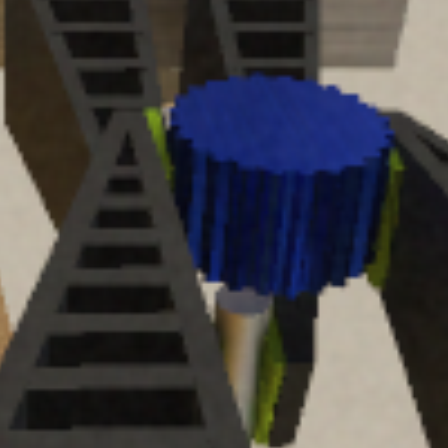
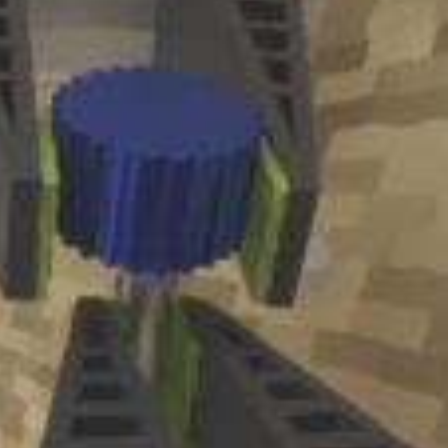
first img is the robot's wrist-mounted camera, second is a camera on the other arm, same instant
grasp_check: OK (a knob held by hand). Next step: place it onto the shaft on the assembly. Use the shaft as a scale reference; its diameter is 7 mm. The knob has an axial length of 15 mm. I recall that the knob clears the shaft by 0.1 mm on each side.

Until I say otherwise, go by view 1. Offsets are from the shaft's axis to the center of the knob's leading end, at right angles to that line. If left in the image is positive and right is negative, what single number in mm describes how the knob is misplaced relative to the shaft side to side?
-2.0 mm
